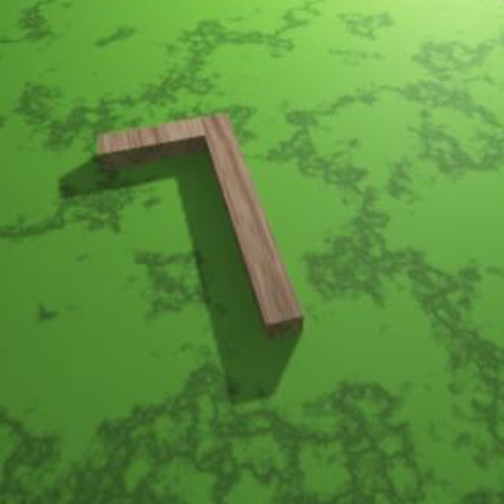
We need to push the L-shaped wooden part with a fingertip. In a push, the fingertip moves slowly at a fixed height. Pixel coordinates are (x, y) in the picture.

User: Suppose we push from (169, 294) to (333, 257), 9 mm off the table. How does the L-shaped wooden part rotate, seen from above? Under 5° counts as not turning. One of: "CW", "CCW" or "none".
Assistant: CCW
